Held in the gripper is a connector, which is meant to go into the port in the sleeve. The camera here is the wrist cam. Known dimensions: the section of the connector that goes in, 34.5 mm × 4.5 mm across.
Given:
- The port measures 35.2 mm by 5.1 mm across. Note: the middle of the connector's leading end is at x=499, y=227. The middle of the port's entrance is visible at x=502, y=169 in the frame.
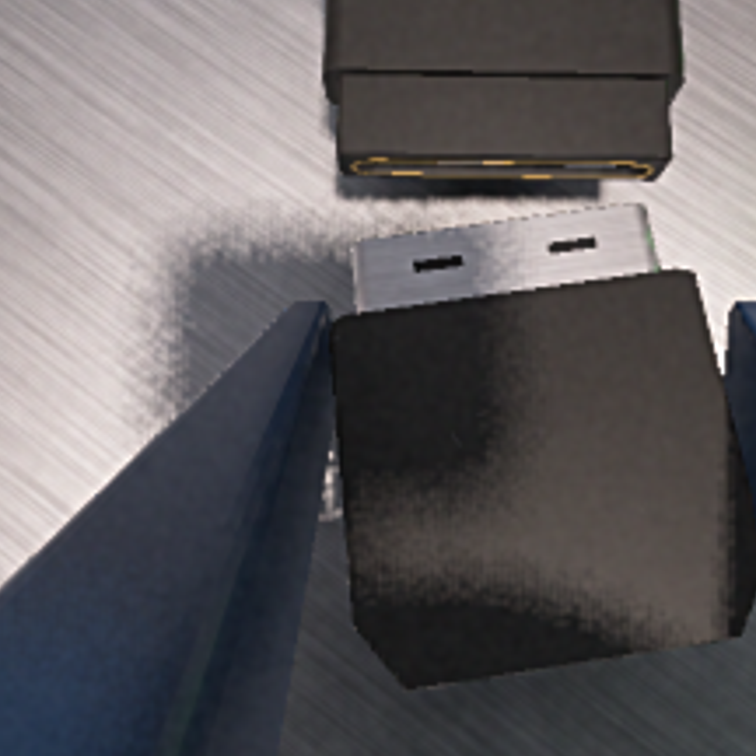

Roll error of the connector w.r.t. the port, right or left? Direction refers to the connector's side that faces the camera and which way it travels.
Left
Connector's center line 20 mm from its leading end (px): x=528, y=399
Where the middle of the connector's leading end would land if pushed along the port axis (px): x=498, y=163
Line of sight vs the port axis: 74 deg
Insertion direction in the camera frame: [0.00, -0.94, 0.35]

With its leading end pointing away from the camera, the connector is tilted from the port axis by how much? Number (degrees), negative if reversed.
9

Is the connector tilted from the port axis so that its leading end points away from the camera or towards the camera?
Away

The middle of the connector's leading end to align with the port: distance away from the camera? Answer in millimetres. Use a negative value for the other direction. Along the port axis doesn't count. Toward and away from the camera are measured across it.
2.5

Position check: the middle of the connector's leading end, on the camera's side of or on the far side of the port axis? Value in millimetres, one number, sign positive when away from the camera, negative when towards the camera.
-2.5
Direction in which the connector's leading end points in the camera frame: [-0.14, -0.86, 0.50]
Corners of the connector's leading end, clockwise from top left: x=351, y=239, x=644, y=199, x=640, y=215, x=355, y=254
